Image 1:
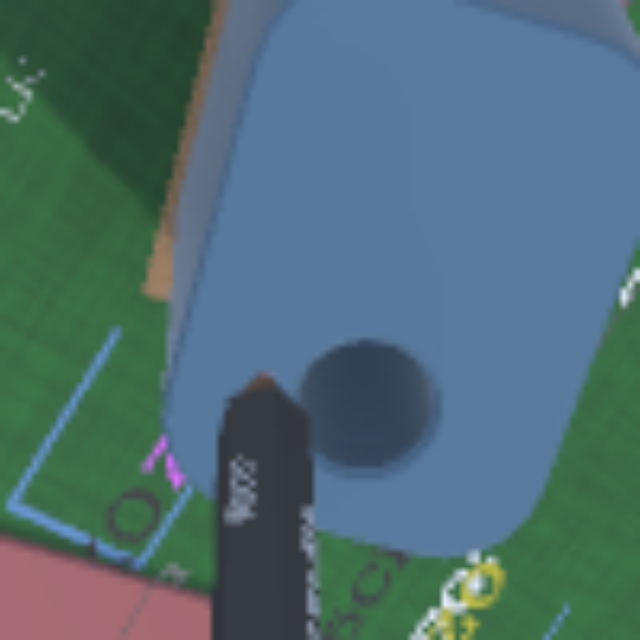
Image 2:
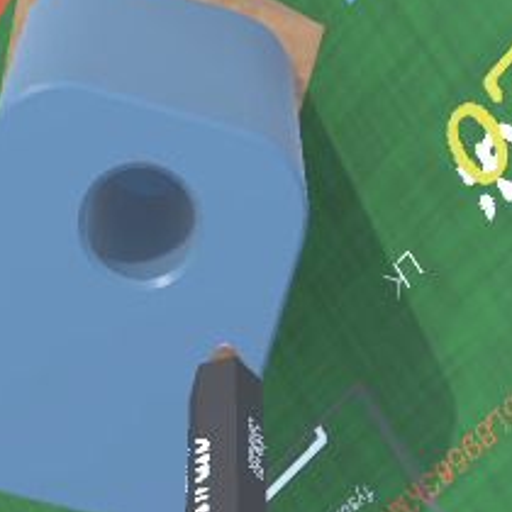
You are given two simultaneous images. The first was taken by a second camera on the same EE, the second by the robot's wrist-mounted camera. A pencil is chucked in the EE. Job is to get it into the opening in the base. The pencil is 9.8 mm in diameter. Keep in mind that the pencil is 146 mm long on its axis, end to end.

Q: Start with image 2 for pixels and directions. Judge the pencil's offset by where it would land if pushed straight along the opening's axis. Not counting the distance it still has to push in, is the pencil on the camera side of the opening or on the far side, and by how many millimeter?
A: On the far side, 10 mm.
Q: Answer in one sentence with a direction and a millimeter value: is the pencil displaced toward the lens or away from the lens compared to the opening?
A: It is displaced 10 mm away from the lens.
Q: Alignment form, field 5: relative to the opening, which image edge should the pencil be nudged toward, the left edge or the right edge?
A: Left edge
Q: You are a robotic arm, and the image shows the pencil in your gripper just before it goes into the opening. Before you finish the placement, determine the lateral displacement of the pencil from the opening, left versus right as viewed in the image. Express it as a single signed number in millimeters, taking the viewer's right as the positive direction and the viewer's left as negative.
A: +12 mm
